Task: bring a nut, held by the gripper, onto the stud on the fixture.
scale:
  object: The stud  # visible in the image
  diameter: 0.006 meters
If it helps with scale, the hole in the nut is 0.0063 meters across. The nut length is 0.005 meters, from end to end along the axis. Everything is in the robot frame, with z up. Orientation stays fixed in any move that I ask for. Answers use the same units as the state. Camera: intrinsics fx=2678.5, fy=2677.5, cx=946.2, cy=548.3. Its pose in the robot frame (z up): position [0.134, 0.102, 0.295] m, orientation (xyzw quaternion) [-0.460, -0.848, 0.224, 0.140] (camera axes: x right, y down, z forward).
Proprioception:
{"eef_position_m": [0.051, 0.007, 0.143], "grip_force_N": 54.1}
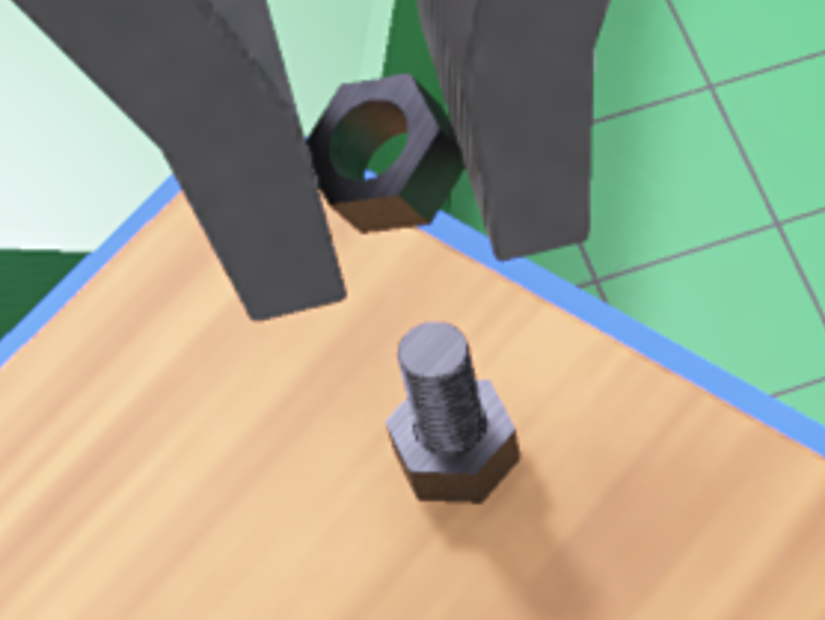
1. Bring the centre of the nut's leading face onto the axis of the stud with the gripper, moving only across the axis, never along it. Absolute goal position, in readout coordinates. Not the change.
[0.049, 0.004, 0.143]

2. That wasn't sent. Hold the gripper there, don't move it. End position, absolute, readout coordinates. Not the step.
[0.051, 0.007, 0.143]
